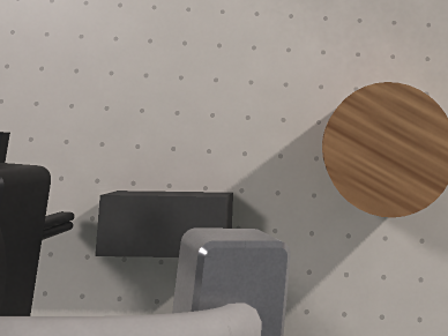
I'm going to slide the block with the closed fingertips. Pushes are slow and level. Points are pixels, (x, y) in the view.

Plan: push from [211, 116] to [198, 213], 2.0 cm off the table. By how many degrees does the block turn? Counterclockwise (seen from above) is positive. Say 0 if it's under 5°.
-17
